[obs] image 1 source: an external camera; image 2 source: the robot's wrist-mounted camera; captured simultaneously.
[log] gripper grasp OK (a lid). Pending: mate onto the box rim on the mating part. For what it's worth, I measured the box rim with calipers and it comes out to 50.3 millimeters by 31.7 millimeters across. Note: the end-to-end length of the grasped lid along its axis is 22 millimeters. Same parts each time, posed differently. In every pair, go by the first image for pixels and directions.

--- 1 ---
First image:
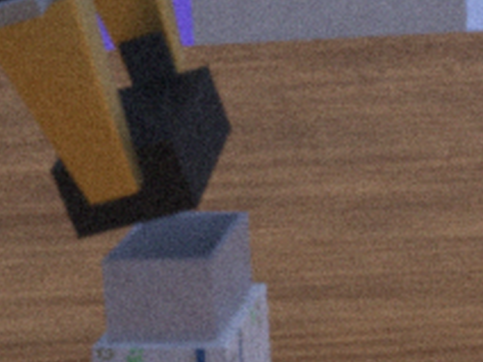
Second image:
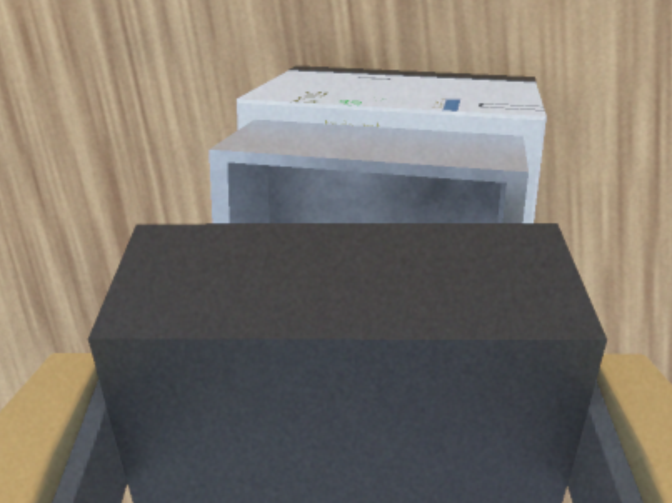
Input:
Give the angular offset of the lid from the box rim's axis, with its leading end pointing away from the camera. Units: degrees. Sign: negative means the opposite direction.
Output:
7.2
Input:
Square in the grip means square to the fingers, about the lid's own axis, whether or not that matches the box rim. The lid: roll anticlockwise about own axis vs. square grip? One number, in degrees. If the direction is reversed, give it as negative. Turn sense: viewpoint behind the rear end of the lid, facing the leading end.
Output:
0.0
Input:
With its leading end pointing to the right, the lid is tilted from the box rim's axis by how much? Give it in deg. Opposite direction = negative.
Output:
16.4
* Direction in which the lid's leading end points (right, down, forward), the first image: [0.31, 0.90, 0.29]

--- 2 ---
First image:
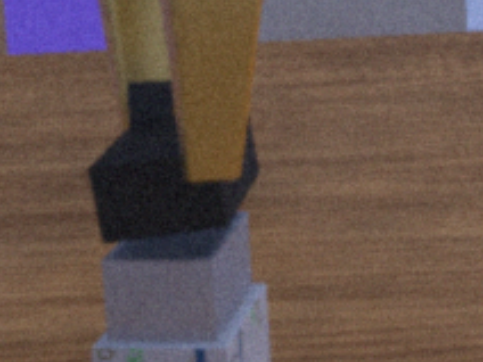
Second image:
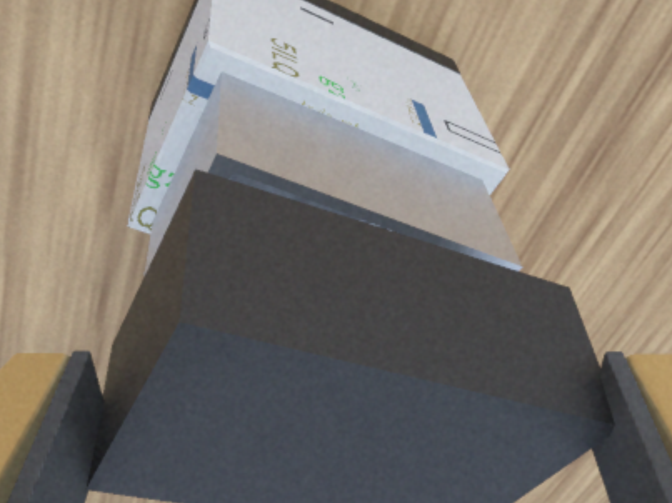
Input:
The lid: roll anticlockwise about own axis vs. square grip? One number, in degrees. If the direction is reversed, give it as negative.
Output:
-27.4
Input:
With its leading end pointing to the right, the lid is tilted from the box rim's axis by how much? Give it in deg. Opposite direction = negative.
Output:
7.3
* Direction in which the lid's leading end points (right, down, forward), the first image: [0.18, 0.97, 0.16]

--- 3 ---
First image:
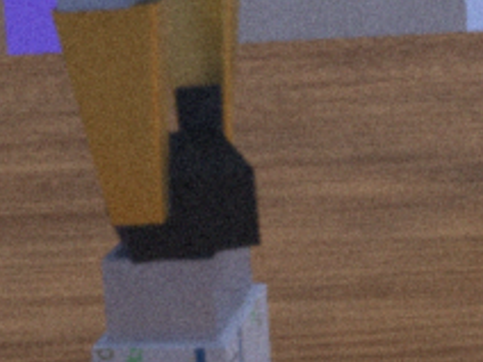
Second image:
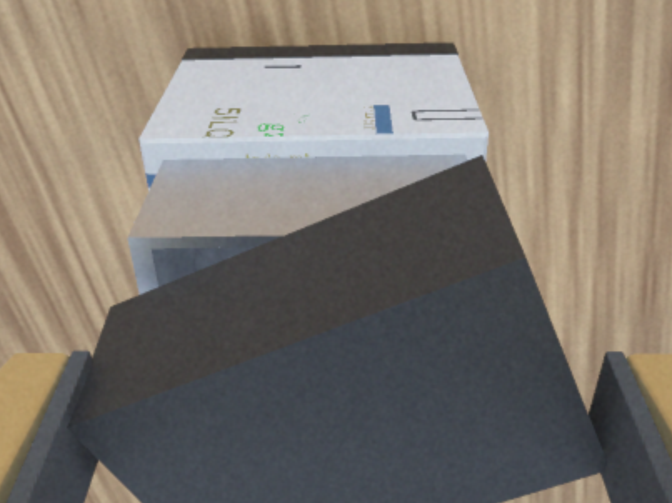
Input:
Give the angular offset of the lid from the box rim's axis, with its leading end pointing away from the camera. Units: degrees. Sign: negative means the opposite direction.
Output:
1.7
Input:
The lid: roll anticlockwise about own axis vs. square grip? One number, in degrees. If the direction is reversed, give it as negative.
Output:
24.5
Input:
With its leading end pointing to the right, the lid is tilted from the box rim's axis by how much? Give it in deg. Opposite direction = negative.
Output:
1.7
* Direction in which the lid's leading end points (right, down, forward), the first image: [0.08, 0.98, 0.18]

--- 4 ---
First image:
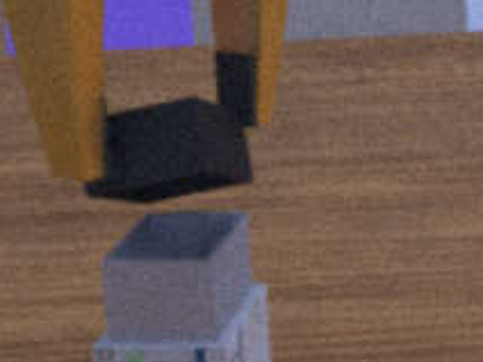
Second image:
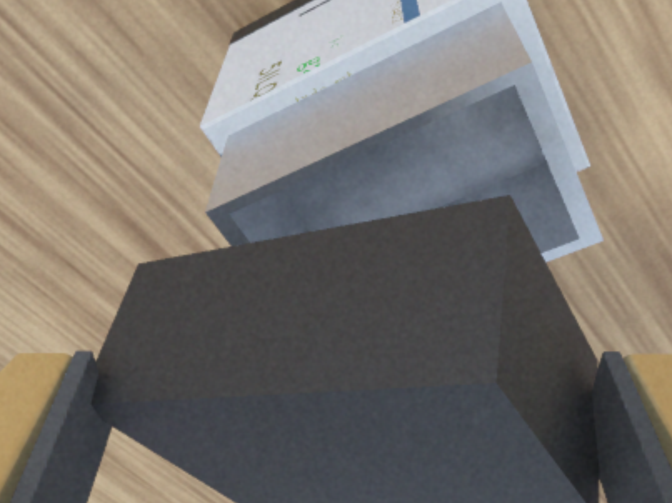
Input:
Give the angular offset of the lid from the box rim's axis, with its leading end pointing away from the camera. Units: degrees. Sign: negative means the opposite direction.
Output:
-20.0
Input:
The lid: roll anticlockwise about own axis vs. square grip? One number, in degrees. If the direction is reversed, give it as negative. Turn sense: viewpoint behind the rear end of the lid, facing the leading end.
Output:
28.9
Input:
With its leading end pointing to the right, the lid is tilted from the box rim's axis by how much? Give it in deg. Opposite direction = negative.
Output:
5.9
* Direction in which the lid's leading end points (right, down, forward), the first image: [0.19, 0.97, -0.18]
